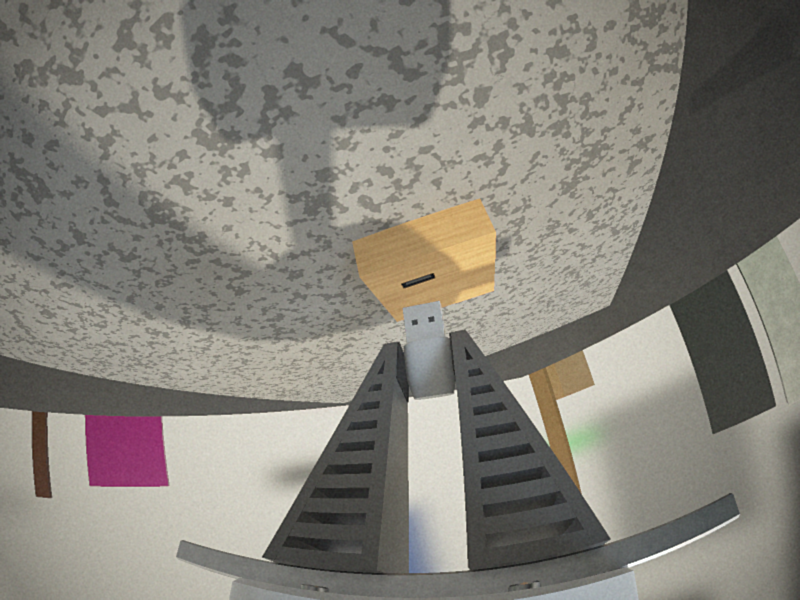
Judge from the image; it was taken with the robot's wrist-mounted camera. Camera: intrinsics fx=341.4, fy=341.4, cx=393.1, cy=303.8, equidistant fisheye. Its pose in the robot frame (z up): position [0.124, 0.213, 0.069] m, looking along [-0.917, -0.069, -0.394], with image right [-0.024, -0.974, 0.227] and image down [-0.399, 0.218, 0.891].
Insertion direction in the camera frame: [-0.23, -0.89, 0.39]
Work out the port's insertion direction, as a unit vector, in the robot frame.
[0.00, 0.00, -1.00]
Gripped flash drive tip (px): (421,306)
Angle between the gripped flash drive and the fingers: 30°
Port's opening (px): (418,280)
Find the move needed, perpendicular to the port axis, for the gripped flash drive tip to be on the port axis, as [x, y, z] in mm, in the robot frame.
[-10.4, -3.1, 0.0]
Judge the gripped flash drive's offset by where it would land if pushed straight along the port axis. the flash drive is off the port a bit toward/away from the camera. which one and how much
toward, 10.8 mm
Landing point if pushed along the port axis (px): (410,268)
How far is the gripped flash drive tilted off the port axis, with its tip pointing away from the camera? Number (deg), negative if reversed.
0
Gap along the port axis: 14.2 mm
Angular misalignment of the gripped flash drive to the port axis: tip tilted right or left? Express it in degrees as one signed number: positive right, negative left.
8
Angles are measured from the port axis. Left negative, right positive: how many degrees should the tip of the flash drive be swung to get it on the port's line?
-8°
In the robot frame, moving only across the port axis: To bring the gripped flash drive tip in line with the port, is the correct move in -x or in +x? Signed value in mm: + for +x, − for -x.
-10.4
